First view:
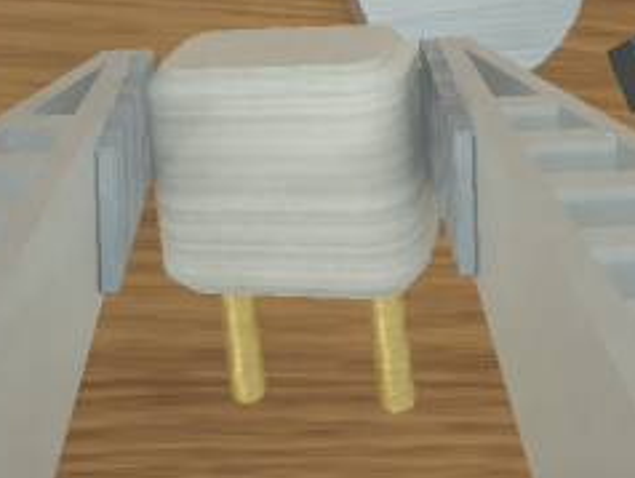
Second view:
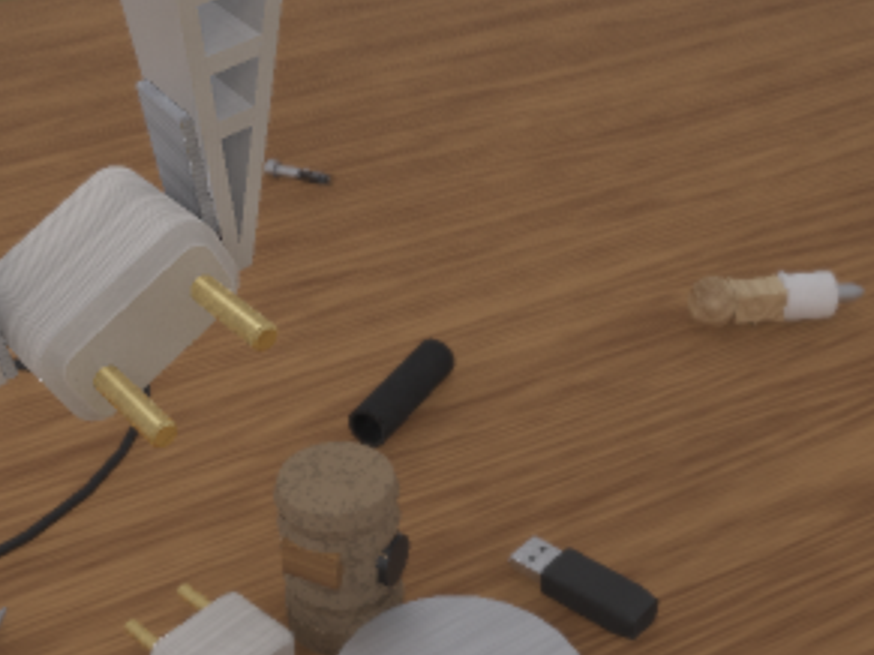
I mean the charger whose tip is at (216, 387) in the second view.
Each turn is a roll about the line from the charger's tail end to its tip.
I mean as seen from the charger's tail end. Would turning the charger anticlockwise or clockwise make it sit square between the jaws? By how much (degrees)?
Anticlockwise, 18 degrees
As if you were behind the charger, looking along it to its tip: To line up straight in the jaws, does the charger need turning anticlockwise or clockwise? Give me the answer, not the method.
Anticlockwise
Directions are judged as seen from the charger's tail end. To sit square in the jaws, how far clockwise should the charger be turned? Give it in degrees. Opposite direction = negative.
-18
